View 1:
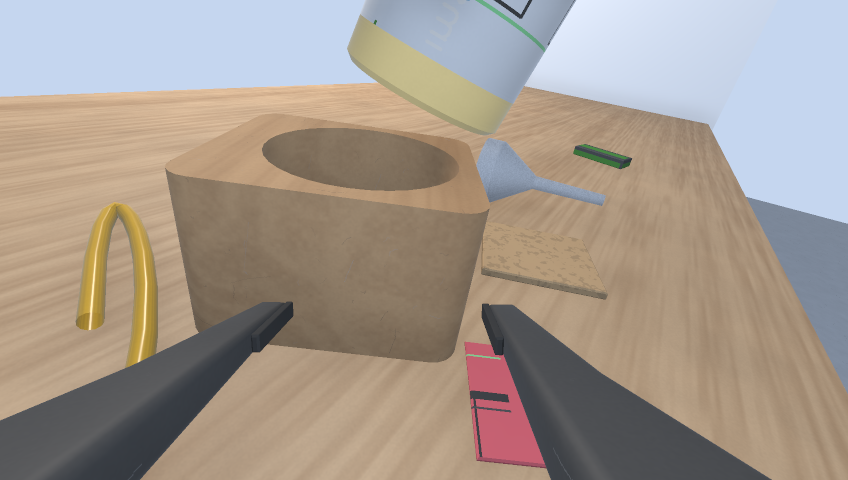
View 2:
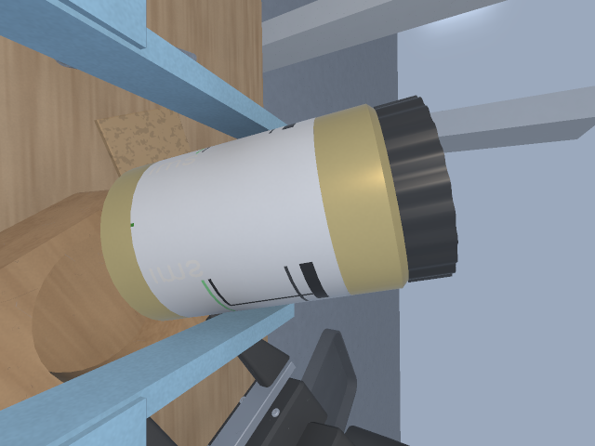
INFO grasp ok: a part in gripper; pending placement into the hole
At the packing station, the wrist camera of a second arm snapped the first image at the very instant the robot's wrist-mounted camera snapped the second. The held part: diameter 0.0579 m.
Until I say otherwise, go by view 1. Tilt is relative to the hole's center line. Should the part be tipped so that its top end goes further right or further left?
left
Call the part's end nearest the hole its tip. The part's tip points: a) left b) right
a
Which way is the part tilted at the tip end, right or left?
Left
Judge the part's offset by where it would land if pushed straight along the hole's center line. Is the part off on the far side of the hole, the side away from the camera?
Yes
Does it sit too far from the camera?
Yes.
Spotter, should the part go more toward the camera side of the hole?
Yes
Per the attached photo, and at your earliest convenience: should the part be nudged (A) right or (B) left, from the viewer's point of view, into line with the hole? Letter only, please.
B
